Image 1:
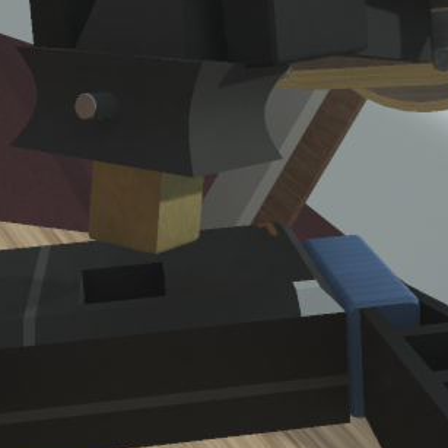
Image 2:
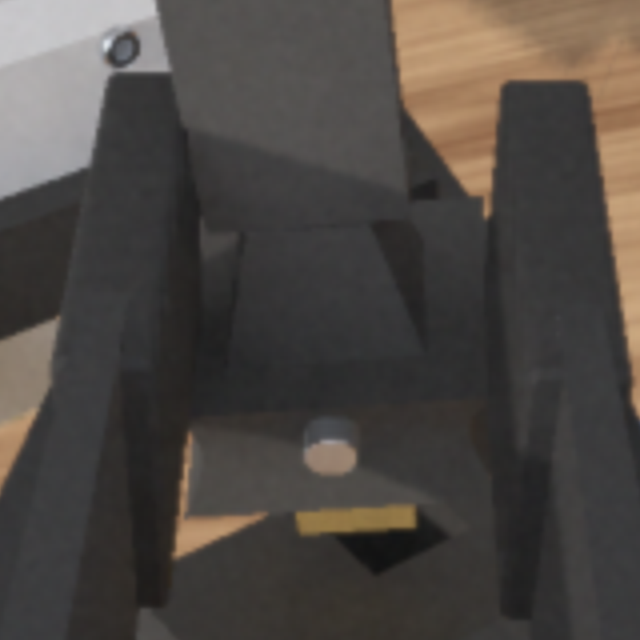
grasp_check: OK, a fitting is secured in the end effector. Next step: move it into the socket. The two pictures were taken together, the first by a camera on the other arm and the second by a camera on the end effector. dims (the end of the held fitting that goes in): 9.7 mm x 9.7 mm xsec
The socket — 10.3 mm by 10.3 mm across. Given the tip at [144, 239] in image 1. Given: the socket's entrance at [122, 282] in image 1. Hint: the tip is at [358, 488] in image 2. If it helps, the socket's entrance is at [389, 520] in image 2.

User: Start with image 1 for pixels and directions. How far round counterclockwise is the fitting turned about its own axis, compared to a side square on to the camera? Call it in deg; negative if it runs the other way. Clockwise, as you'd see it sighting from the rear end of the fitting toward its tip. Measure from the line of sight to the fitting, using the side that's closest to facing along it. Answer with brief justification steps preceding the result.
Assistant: Across its tip, its midline runs from [113, 232] to [176, 247]
Square to the camera, that would run from [106, 237] to [182, 242]
So it's rolled about 33° clockwise
Answer: -33
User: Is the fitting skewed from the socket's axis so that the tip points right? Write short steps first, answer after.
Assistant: Tip at [144, 239]
20 mm back along its center line: [156, 74]
If it were straight, that would be at [130, 76]
The difference has a component of 26.4 px right
At about 8.49 px/mm, that's 26.4 / 8.49 = 3.1 mm
Its rear end leans asin(3.1 / 20) = 9° that way, so its tip points left
Answer: no
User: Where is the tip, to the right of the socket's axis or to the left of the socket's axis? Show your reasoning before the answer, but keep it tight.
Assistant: Tip at [144, 239], socket at [122, 282]
Gap along the axis ≈ 5.1 mm
Pushed straight in, it lands at [147, 279]
Its miss has a component of 25.2 px right
Scale that way ≈ 8.25 px/mm
Offset = 25.2 / 8.25 = 3.1 mm
Answer: right
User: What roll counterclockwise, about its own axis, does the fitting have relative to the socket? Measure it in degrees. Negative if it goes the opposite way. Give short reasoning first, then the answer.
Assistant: Across its tip, its midline runs from [113, 232] to [176, 247]
Matched to the socket, that would run from [106, 237] to [182, 241]
So it's rolled about 36° clockwise
Answer: -36
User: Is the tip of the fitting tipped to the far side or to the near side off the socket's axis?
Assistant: near side
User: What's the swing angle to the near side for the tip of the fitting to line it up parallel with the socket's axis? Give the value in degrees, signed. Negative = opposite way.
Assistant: -6
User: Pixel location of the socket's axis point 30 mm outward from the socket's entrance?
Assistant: [100, 36]
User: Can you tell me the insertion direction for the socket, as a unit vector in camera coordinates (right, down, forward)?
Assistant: [0.07, 0.98, 0.17]
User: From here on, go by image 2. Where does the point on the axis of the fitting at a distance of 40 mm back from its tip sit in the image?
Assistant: [296, 122]
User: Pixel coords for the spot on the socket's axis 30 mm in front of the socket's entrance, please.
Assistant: [377, 229]
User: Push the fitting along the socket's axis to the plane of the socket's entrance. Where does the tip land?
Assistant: [360, 534]
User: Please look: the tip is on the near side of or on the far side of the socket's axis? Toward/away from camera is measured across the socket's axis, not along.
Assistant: near side
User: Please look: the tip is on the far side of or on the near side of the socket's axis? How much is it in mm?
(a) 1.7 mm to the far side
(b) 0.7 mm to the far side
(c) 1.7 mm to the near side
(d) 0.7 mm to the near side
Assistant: c
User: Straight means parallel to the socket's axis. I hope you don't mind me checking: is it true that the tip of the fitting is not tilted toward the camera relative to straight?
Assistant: Yes
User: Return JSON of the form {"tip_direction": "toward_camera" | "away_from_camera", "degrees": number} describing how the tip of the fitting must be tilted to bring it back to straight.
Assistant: {"tip_direction": "toward_camera", "degrees": 10}
